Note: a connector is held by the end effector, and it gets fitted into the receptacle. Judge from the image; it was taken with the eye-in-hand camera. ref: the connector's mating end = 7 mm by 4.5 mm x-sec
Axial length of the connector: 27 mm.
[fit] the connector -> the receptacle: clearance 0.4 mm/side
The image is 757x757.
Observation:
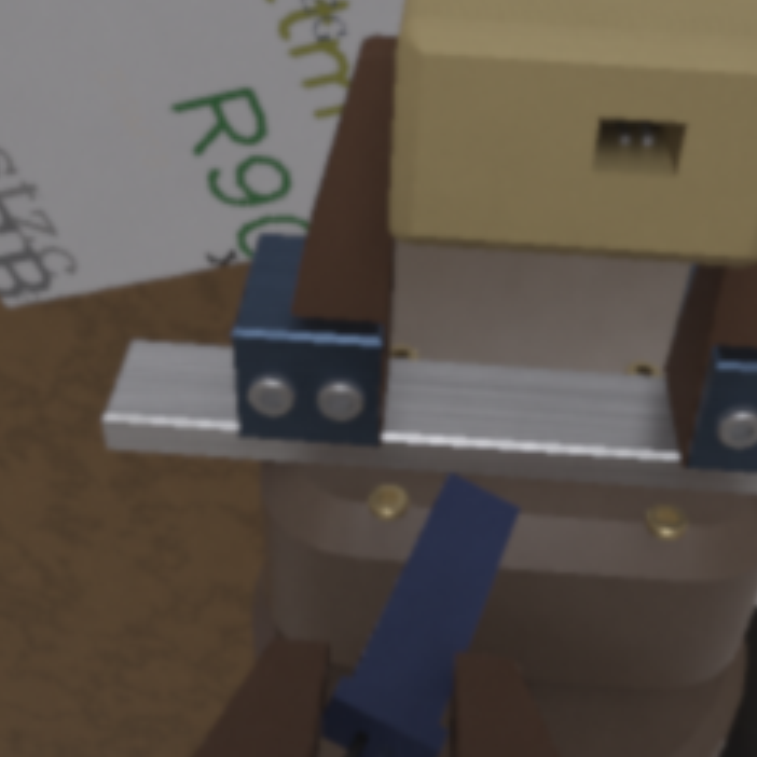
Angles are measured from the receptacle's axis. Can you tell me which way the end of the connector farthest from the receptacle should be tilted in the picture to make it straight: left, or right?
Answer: Right

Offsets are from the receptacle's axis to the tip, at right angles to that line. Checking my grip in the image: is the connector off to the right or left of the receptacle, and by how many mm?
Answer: Left, 17.6 mm

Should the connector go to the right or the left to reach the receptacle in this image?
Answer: The right

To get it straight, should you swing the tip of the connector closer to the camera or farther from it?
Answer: closer

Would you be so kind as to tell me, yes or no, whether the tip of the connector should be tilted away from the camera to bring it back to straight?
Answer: No

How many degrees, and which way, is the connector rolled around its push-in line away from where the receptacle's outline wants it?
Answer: 17° clockwise.

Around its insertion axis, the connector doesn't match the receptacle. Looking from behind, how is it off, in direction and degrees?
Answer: Clockwise by 17°

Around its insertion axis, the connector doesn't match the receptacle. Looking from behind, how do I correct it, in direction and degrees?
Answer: Counter-clockwise by 17°

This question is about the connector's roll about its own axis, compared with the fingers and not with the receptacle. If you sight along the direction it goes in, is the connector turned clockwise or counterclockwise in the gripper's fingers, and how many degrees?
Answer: Clockwise, 17 degrees

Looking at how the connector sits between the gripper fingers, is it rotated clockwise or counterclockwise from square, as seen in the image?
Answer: Clockwise

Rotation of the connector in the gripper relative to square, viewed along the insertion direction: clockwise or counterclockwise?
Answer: Clockwise

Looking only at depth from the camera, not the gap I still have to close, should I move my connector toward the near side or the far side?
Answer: Toward the near side.

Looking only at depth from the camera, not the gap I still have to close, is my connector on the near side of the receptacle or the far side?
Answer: It's on the far side.

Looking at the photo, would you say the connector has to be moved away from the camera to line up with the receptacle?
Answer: No
